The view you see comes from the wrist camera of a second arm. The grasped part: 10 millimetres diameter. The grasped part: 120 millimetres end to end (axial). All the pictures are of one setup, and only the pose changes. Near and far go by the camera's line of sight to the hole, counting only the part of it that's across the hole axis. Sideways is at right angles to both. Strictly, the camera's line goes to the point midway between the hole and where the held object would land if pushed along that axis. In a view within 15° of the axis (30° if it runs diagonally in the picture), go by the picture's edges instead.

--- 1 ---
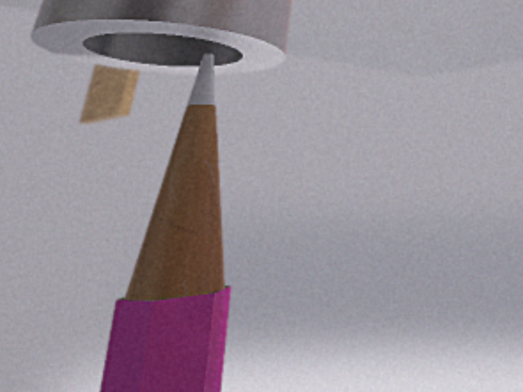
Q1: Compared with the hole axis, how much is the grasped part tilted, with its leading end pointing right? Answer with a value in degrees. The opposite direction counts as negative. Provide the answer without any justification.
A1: -3.2

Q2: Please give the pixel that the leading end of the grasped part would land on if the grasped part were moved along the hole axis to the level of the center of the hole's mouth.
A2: x=208, y=53

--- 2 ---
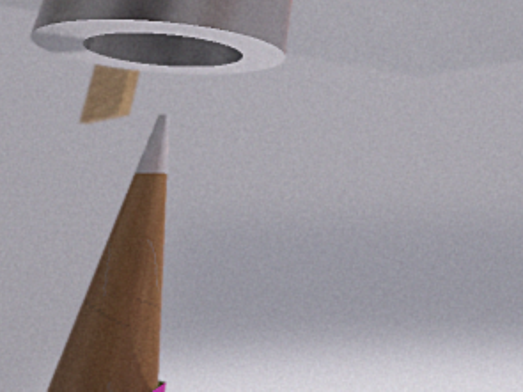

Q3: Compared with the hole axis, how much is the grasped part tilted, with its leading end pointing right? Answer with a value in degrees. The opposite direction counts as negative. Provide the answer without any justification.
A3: 0.0

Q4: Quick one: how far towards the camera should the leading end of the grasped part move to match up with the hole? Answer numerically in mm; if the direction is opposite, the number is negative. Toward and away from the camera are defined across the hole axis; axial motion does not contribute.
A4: -1.6

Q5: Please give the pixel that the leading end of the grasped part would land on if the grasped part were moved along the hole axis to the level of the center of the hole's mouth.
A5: x=178, y=49

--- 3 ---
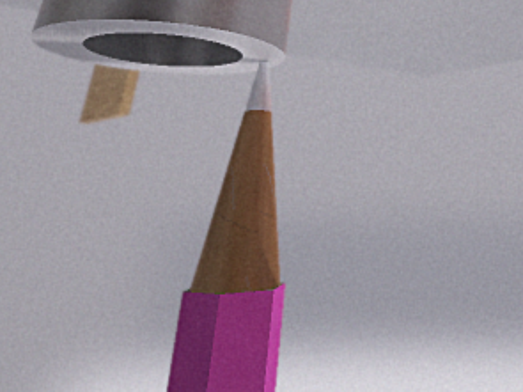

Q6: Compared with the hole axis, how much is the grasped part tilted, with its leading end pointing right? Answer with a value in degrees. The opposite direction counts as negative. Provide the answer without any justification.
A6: -1.1

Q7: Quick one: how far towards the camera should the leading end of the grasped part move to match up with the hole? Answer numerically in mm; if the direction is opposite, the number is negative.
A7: 1.4

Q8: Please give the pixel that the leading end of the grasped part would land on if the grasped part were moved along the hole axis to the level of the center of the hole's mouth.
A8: x=264, y=61

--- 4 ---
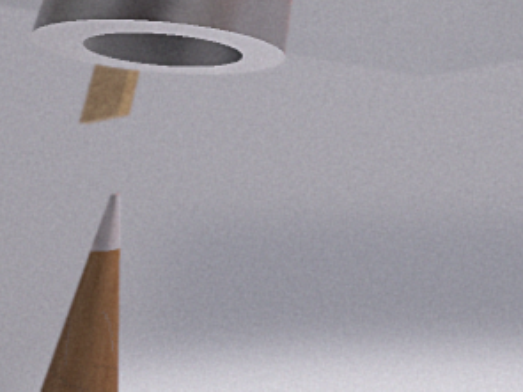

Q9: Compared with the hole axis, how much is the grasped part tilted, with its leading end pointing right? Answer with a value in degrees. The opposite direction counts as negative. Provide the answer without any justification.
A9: -3.5

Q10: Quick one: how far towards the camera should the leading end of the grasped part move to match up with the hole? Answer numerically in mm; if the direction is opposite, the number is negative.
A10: 13.9

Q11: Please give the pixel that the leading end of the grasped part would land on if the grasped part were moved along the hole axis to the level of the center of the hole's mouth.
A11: x=145, y=72

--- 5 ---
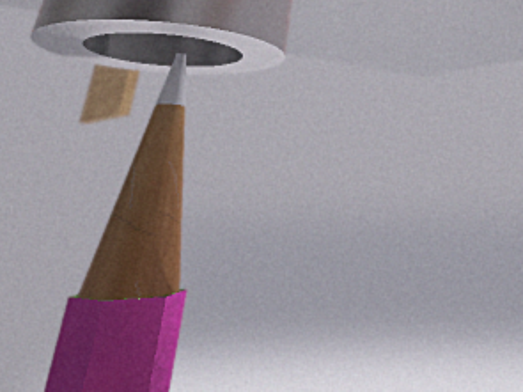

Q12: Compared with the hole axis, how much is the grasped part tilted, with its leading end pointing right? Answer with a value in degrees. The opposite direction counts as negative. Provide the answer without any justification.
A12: -0.1

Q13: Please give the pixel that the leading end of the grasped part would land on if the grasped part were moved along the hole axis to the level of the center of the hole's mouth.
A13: x=181, y=52

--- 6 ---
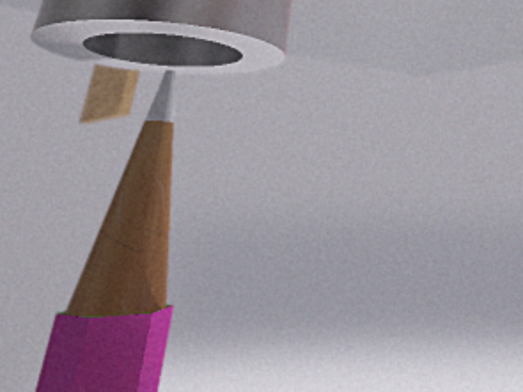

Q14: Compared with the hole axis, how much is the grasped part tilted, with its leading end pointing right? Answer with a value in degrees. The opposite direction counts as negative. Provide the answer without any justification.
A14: 0.1

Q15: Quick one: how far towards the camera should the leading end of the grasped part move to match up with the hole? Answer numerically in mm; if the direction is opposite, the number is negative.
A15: 2.3

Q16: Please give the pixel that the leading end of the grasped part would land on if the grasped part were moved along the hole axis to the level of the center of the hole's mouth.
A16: x=173, y=56
